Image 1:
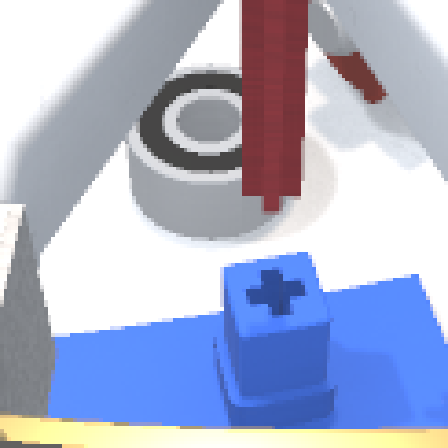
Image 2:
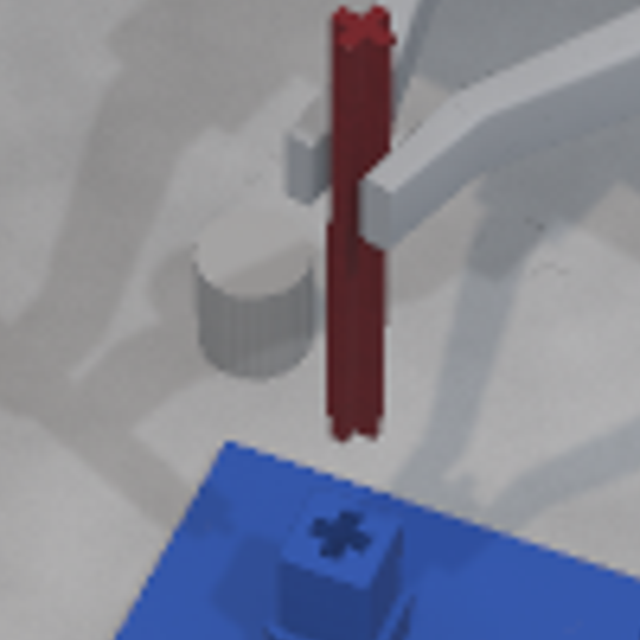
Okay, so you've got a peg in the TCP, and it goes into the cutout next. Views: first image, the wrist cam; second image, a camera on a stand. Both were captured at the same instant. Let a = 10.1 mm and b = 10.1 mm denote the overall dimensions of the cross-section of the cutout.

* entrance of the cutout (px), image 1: x=275, y=292
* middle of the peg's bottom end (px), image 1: x=272, y=190
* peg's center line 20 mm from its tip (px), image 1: x=273, y=95
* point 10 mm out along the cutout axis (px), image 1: x=276, y=256
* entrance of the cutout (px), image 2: x=340, y=535
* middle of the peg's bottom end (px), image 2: x=353, y=422
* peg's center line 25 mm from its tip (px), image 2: x=356, y=315
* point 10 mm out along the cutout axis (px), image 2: x=341, y=497
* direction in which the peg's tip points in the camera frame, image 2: [0.03, 0.55, 0.83]
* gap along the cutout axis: 28 mm
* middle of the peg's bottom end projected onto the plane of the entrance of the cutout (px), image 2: x=351, y=532
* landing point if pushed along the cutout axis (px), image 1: x=269, y=299
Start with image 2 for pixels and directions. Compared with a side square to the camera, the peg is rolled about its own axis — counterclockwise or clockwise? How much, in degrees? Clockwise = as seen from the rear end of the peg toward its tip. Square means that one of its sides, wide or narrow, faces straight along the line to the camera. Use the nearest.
Can't tell exactly from this view: probably between 44° clockwise and 10° clockwise. A closer look or another angle would help.
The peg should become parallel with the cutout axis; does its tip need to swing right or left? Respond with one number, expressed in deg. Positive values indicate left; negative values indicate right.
0
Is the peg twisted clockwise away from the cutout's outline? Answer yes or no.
Yes
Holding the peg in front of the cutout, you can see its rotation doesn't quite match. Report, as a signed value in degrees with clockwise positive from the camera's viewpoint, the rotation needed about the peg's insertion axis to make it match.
-14 degrees
